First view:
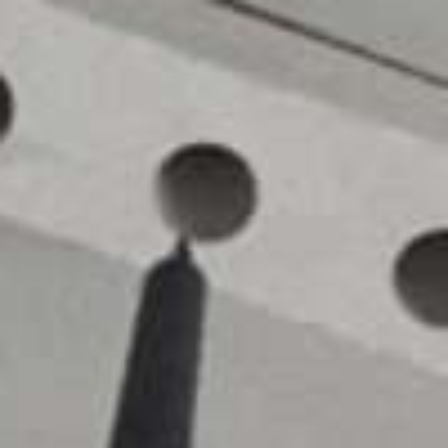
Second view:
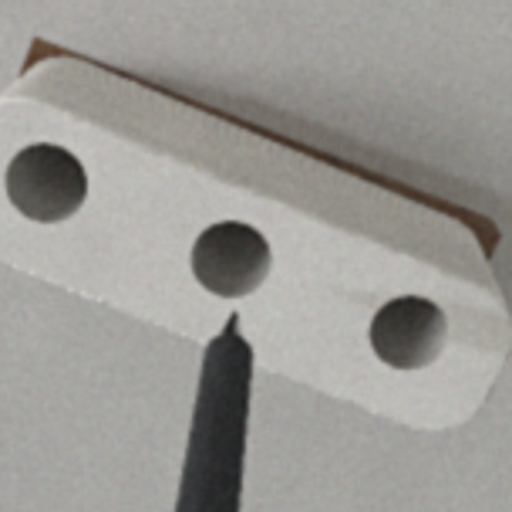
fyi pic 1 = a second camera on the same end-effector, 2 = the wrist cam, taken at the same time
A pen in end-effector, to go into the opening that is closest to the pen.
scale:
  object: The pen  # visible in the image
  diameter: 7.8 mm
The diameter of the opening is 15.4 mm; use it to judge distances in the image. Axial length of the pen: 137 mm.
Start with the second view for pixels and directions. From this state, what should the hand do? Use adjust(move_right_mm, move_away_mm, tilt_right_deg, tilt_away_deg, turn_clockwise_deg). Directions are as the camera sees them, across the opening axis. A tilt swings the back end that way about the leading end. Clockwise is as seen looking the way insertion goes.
adjust(-2.0, -1.2, 0, 0, 0)
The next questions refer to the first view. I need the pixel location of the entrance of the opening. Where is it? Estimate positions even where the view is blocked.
[204, 193]
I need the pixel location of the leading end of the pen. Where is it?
[183, 237]
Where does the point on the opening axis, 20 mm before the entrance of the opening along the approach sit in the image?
[198, 240]
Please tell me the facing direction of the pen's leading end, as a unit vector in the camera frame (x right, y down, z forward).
[0.00, -0.19, 0.98]
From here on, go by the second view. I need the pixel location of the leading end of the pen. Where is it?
[234, 313]
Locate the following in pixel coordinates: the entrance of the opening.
[231, 259]
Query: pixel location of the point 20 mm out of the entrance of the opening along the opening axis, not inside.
[225, 299]
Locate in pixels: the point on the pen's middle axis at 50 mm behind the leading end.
[214, 460]
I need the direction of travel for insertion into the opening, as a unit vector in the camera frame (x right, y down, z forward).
[0.00, -0.28, 0.96]
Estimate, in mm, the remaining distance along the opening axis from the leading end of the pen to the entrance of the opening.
23 mm
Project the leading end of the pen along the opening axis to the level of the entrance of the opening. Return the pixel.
[240, 267]
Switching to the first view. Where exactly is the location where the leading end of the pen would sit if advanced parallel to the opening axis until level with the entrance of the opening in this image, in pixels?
[191, 184]
